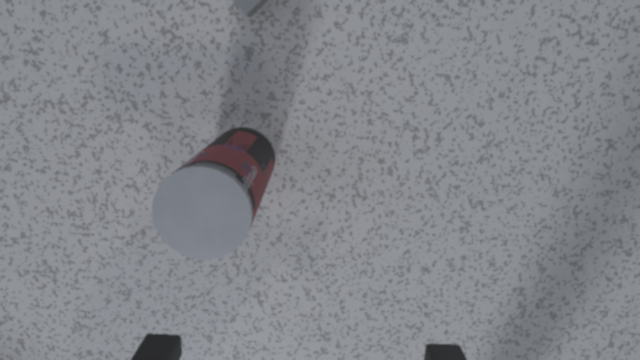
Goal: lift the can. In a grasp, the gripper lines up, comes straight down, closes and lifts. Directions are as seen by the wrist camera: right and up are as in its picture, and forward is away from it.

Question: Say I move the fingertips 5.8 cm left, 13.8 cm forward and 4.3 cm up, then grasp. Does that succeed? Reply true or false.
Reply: true

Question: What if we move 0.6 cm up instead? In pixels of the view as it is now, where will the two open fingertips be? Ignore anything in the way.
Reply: (182, 324) and (424, 332)

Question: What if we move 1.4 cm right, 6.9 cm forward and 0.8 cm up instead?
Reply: (263, 268) and (417, 274)

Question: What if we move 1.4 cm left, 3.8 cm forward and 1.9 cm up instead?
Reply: (178, 258) and (363, 265)

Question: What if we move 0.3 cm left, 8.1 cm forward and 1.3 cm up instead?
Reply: (231, 252) and (376, 258)

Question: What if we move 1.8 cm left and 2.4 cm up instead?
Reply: (120, 262) and (363, 272)

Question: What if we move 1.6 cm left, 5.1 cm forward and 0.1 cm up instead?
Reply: (183, 294) and (355, 301)

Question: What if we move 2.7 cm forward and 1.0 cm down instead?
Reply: (207, 343) and (405, 349)
